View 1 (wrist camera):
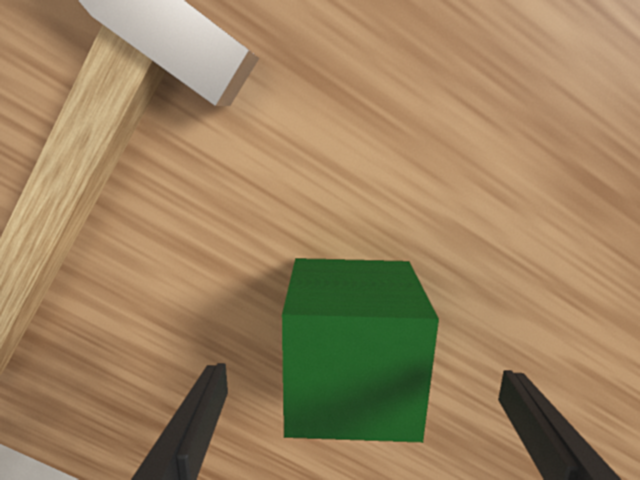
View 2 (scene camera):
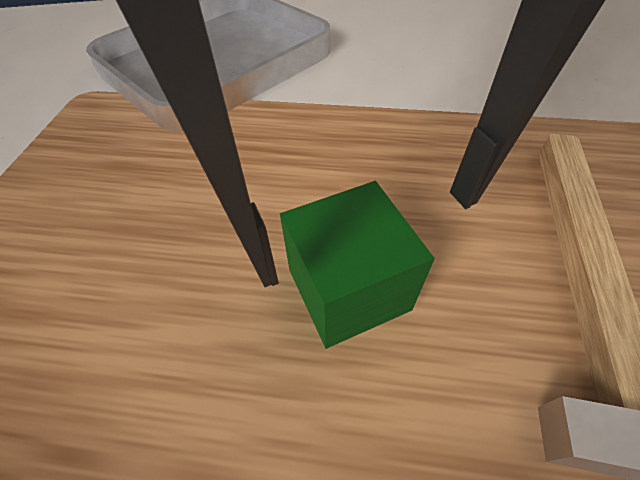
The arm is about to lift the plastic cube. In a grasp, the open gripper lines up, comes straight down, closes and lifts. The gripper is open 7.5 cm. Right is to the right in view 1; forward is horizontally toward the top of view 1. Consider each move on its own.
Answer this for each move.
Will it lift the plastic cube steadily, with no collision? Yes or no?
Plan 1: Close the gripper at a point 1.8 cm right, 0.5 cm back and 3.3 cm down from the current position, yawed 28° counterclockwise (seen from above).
No
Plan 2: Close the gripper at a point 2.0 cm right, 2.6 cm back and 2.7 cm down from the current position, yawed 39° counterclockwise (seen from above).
No
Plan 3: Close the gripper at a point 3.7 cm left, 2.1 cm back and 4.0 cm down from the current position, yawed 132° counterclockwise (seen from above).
No
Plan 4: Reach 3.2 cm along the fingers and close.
Yes
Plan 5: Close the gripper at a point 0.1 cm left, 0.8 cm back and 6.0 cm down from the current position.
Yes
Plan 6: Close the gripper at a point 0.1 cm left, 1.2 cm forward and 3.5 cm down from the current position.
Yes
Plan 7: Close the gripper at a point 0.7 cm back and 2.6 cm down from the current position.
Yes
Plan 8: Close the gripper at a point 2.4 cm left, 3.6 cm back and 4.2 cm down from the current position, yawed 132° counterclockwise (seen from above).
No
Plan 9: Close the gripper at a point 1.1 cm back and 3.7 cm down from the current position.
Yes
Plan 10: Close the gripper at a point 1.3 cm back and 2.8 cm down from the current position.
Yes
